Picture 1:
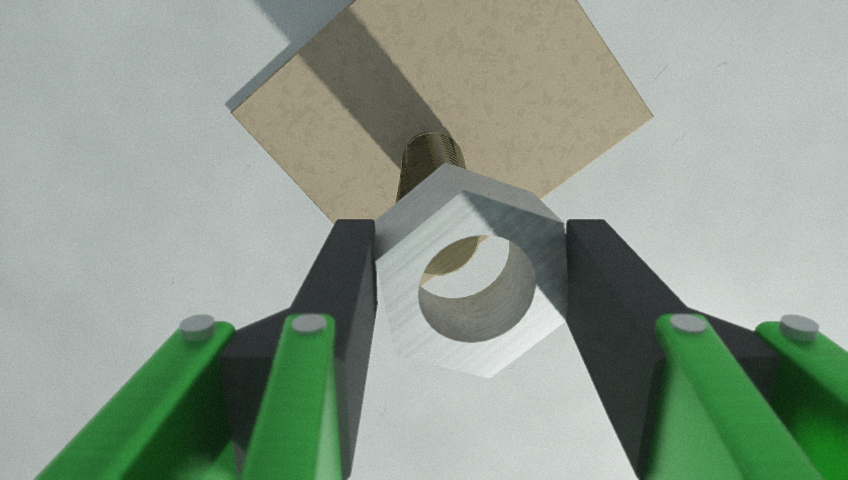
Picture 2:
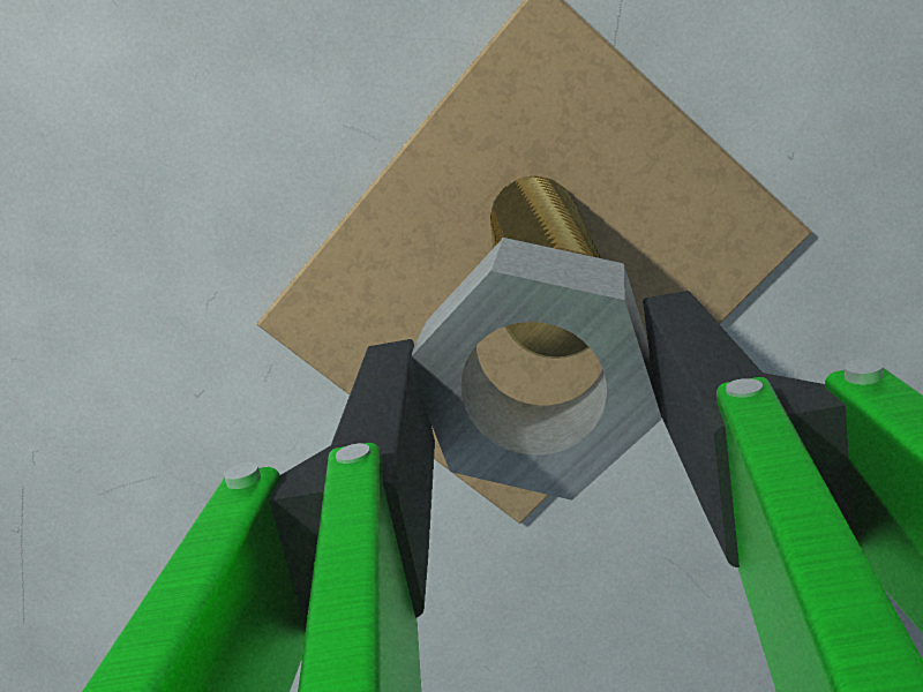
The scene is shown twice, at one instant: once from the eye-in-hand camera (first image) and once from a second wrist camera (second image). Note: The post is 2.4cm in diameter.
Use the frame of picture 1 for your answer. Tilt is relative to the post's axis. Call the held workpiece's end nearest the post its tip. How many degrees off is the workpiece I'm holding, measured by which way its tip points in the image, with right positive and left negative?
-8°
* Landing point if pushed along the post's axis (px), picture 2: (535, 320)
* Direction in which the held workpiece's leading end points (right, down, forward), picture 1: [-0.14, -0.38, 0.91]
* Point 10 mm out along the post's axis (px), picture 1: (437, 252)
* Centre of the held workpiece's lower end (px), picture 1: (458, 251)
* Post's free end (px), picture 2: (558, 306)
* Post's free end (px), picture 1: (436, 237)
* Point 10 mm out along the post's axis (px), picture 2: (562, 323)
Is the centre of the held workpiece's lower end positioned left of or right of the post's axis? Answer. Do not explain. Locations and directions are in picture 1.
Right
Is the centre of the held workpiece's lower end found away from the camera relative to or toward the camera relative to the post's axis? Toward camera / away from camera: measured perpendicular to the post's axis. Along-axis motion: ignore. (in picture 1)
Toward
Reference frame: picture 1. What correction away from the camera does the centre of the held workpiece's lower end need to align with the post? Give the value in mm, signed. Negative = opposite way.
+2
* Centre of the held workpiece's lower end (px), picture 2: (541, 345)
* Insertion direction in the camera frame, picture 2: [0.00, -0.35, 0.94]
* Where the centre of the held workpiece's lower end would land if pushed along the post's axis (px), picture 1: (455, 229)
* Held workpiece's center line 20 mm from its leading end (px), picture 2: (533, 389)
